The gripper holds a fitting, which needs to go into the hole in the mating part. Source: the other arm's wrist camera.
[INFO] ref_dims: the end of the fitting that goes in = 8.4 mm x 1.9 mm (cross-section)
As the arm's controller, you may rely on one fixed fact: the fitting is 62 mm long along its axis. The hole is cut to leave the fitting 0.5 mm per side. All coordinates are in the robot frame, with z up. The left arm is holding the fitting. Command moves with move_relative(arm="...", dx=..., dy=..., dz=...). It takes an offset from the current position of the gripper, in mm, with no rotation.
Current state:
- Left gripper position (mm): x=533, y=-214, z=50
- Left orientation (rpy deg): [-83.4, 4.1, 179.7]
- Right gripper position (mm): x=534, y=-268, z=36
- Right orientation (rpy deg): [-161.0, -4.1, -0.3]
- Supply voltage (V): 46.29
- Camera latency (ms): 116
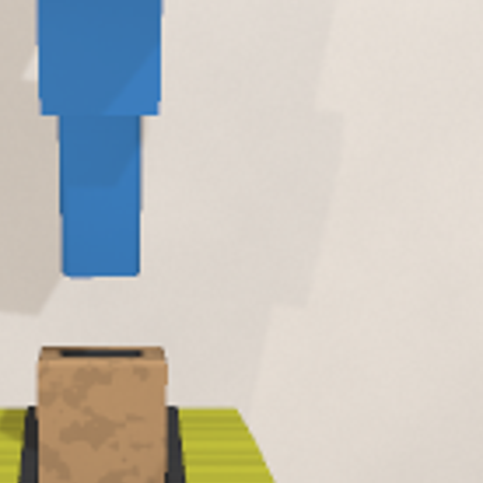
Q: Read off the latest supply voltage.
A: 46.29 V

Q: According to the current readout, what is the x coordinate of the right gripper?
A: 534 mm
